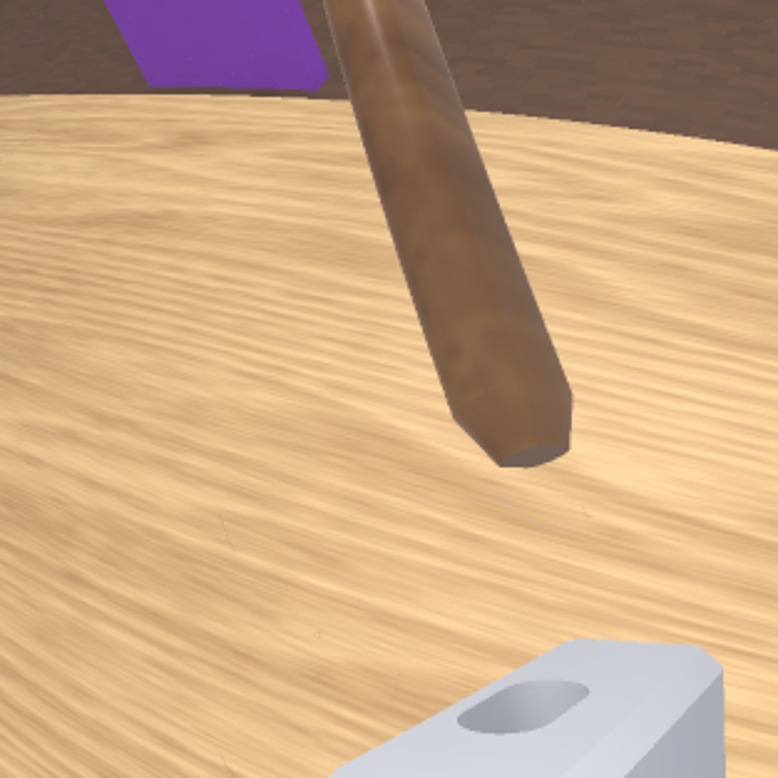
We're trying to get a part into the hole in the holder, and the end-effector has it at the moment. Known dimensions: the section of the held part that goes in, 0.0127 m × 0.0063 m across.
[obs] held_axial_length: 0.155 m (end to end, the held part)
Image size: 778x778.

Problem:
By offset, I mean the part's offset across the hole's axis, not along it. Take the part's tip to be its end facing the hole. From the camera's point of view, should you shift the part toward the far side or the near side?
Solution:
The far side
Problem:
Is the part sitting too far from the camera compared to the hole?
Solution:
No
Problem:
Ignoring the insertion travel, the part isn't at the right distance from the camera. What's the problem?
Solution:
It's too close to the camera.
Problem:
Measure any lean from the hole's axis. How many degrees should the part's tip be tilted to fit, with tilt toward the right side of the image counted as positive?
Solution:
-19.0°
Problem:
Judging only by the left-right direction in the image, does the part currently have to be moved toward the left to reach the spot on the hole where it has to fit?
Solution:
Yes
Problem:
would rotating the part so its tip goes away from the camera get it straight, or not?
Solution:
yes
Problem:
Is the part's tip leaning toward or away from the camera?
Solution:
It's leaning toward the camera.
